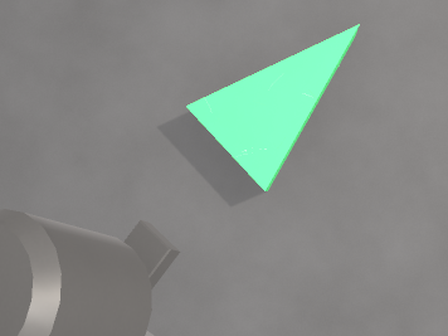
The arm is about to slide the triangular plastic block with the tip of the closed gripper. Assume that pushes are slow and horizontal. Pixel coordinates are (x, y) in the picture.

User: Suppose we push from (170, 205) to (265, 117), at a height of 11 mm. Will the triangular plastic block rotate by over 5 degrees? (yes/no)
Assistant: no
